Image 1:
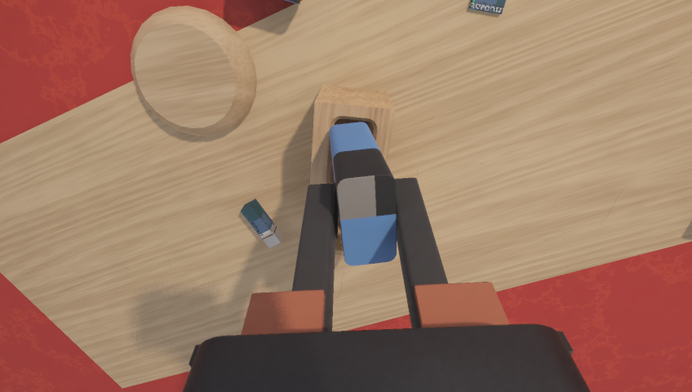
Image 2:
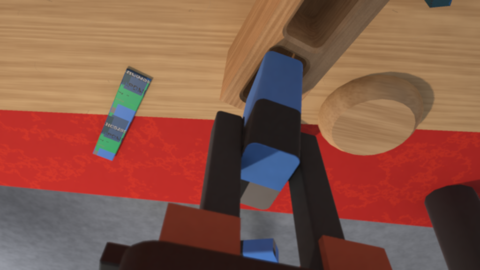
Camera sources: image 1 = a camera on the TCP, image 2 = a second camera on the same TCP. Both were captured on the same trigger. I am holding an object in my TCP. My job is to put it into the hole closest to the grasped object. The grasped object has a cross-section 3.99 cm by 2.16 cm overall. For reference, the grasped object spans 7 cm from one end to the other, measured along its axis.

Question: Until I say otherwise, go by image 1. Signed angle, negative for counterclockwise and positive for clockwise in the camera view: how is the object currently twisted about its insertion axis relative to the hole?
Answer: -10°
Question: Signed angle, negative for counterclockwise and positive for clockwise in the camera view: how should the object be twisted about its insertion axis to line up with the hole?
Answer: 10°
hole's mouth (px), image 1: (350, 155)
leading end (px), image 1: (350, 157)
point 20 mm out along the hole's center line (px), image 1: (350, 168)
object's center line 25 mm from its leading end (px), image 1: (355, 175)
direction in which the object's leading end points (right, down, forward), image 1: [-0.07, -0.46, 0.88]
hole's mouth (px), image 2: (273, 81)
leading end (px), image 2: (272, 84)
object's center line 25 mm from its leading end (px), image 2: (268, 112)
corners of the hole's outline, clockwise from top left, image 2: (274, 45), (310, 63), (271, 111), (240, 97)
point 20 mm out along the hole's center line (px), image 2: (273, 104)
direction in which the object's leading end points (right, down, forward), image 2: [0.15, -0.68, 0.71]
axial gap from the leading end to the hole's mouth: 3.2 mm
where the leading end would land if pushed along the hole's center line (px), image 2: (272, 81)
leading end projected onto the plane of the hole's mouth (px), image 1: (350, 155)
